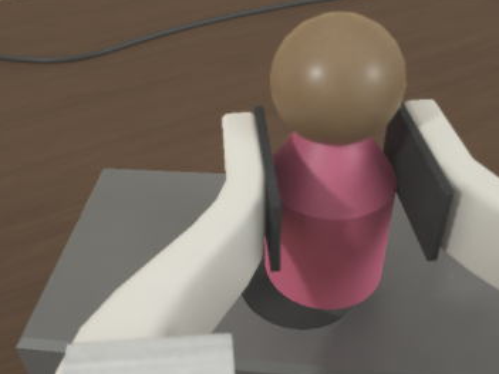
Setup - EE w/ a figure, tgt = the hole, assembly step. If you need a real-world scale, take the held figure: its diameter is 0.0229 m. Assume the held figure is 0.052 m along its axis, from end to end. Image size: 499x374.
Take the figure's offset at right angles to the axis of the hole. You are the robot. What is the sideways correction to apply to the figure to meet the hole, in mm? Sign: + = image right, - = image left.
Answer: -4.8 mm
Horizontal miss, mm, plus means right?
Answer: 4.8 mm
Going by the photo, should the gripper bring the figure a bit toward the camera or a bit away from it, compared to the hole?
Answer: A bit away from the camera, 1.0 mm.
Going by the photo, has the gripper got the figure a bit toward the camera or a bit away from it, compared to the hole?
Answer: A bit toward the camera, 1.0 mm.
